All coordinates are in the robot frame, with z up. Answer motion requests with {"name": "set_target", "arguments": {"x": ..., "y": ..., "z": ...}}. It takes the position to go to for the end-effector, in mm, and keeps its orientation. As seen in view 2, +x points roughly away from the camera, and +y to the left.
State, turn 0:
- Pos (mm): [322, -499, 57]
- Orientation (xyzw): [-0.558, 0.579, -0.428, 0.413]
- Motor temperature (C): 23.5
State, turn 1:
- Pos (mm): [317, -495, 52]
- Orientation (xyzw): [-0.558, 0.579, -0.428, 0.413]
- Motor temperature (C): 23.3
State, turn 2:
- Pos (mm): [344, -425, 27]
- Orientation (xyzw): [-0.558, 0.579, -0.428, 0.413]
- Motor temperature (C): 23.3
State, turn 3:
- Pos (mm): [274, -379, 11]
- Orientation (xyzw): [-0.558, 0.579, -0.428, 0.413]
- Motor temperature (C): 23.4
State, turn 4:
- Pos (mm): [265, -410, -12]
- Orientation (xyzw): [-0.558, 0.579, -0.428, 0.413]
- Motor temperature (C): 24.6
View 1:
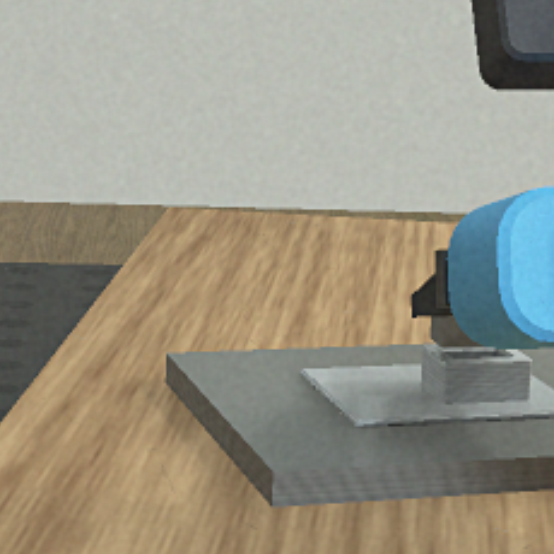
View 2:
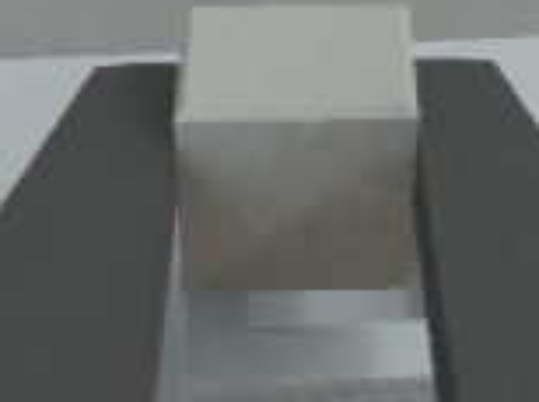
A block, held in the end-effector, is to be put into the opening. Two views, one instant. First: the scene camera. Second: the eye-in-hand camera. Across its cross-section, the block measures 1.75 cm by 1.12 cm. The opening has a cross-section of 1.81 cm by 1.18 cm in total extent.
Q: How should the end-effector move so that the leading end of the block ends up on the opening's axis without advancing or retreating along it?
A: {"name": "set_target", "arguments": {"x": 266, "y": -415, "z": -12}}

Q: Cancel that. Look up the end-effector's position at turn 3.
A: [274, -379, 11]
